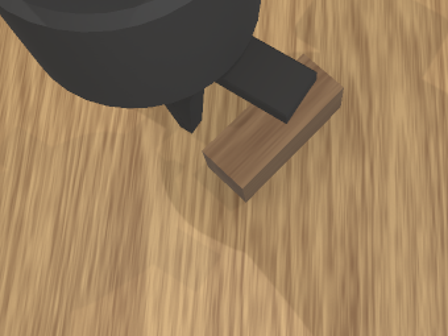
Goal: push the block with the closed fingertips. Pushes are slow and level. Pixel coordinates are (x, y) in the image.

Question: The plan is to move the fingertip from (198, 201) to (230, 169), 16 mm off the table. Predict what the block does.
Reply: It slides along with almost no turn.
